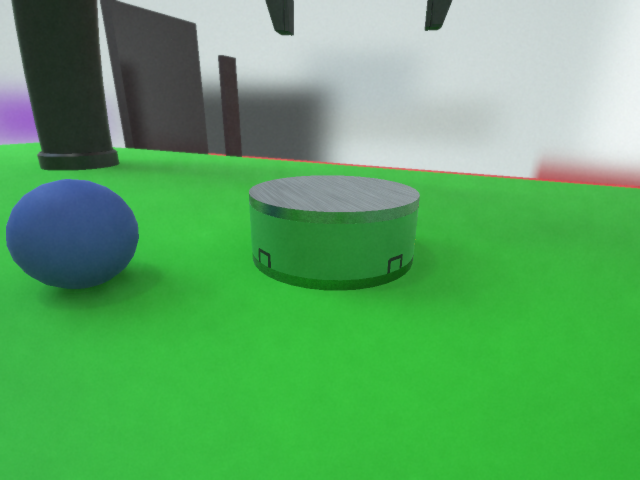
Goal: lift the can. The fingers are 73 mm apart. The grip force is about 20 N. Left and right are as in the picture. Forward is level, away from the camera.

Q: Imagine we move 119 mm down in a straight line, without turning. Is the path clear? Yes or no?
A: No
